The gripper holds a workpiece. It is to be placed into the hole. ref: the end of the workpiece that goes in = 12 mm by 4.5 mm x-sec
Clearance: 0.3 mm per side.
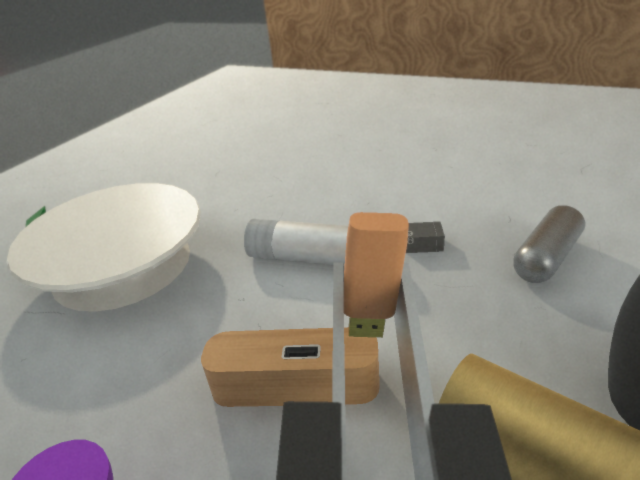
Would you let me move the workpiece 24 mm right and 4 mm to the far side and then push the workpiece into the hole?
Not yet. That move goes the wrong way. Tilt the workpiece's top 6° left and 5° to the far side, pivoting on its tip. Shift the workpiece 24 mm left and 4 mm to the far side. Then guide it straight in.

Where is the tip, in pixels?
[365, 332]

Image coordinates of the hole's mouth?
[301, 351]

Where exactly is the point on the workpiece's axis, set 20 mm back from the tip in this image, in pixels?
[370, 292]

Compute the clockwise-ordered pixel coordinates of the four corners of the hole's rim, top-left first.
[285, 347], [318, 346], [317, 356], [283, 357]

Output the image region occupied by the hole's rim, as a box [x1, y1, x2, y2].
[283, 346, 318, 357]

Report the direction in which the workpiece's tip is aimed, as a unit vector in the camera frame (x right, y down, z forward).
[-0.02, 0.78, 0.63]

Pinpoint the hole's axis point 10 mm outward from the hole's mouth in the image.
[298, 332]

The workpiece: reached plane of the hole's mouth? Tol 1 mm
no

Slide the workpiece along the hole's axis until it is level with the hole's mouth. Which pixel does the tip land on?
[366, 354]

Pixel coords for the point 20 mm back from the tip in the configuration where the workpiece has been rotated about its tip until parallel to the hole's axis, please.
[363, 289]
